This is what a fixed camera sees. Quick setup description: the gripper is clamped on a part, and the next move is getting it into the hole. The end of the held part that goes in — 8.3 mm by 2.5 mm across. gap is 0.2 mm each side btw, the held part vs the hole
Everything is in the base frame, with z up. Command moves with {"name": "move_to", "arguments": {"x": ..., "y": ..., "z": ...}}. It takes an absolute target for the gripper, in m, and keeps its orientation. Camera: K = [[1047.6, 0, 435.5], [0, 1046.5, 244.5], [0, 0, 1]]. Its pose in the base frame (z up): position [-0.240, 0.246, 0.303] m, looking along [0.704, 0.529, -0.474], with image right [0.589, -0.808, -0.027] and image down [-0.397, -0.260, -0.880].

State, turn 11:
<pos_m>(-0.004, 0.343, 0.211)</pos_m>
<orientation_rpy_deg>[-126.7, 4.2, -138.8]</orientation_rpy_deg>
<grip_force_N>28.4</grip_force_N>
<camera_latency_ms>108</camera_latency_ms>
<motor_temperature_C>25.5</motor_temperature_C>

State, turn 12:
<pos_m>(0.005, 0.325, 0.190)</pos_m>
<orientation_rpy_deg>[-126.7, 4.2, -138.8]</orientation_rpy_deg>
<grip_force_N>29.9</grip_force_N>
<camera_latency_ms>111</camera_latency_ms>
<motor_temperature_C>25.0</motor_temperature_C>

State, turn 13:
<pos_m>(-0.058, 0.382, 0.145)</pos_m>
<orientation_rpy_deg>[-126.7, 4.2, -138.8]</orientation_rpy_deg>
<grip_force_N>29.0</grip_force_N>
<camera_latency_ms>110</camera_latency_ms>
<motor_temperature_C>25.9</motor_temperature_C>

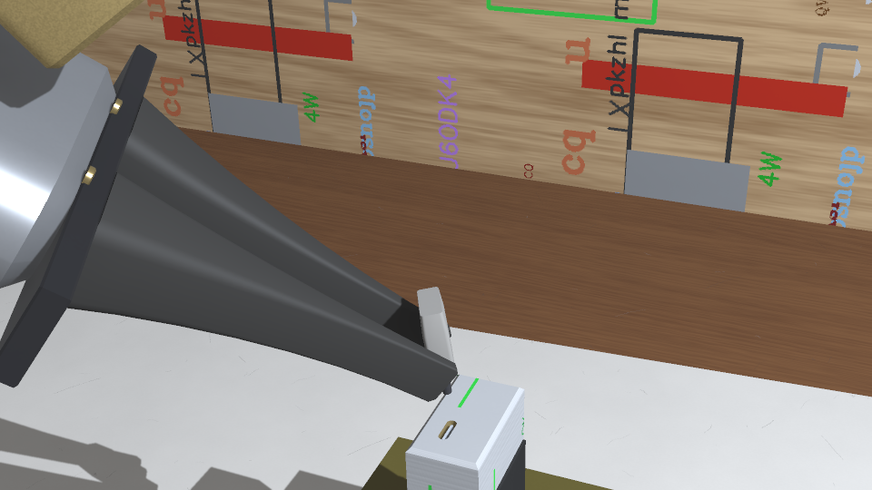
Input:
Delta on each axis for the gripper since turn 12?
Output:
(-0.063, 0.057, -0.045)
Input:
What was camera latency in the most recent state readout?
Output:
110 ms
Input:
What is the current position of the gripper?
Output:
(-0.058, 0.382, 0.145)
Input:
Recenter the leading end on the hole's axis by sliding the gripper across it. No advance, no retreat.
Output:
{"name": "move_to", "arguments": {"x": -0.058, "y": 0.382, "z": 0.145}}
